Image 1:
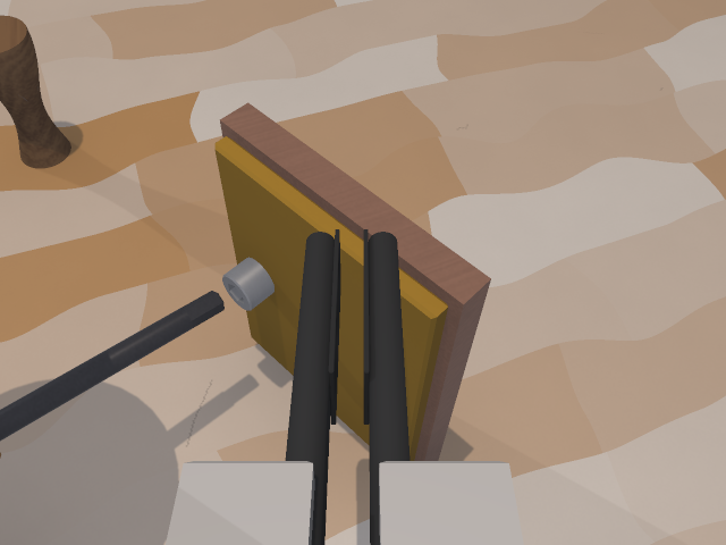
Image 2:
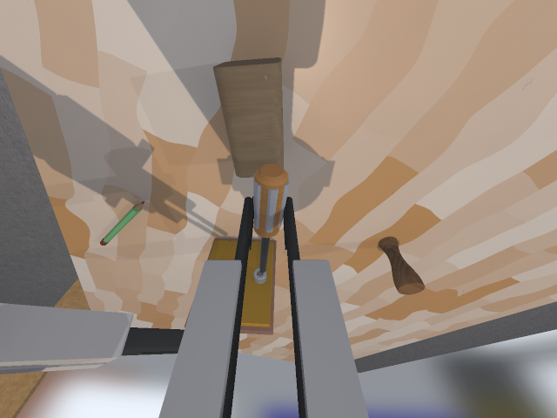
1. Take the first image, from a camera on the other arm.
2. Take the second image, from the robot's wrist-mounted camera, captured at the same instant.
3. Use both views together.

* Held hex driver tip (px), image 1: (219, 299)
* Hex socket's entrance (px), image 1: (236, 293)
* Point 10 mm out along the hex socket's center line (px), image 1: (206, 316)
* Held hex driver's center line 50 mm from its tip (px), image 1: (37, 403)
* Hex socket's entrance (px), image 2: (260, 273)
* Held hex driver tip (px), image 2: (262, 270)
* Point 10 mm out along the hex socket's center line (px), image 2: (259, 267)
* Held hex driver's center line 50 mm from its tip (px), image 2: (265, 239)
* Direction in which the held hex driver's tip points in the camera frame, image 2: [-0.08, 0.68, 0.72]
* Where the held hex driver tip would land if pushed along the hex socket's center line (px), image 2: (262, 272)
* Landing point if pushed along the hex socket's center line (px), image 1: (230, 290)
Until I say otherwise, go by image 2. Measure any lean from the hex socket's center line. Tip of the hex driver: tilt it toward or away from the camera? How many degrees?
Toward, 6°
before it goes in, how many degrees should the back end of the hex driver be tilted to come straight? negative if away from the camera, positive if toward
-6°
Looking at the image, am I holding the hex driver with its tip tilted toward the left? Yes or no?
Yes
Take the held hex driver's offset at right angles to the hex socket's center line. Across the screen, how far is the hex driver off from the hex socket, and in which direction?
2.5 mm to the right
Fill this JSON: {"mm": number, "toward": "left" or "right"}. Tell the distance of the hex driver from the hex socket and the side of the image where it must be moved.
{"mm": 2.5, "toward": "left"}
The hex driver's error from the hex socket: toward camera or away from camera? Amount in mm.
Away from camera, 0.8 mm.
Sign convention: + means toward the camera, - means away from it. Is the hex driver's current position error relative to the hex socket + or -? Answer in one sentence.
The error is -.
